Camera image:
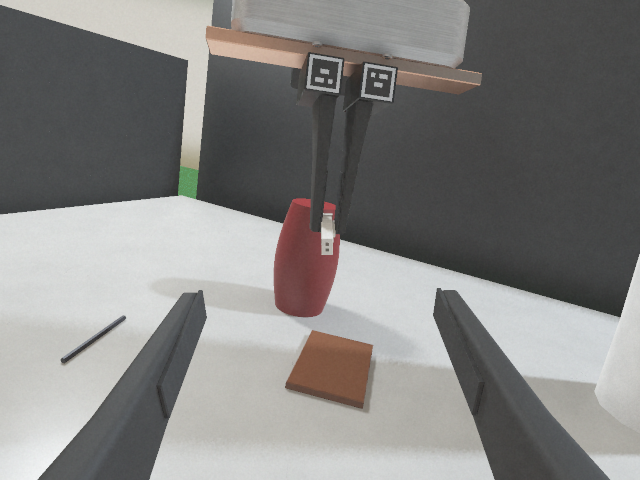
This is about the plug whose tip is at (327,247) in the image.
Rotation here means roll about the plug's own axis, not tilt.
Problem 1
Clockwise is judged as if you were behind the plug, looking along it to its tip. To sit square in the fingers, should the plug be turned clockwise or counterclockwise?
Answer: counterclockwise
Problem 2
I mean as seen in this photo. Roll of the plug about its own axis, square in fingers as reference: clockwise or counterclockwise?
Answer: counterclockwise
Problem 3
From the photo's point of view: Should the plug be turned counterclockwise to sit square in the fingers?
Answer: no
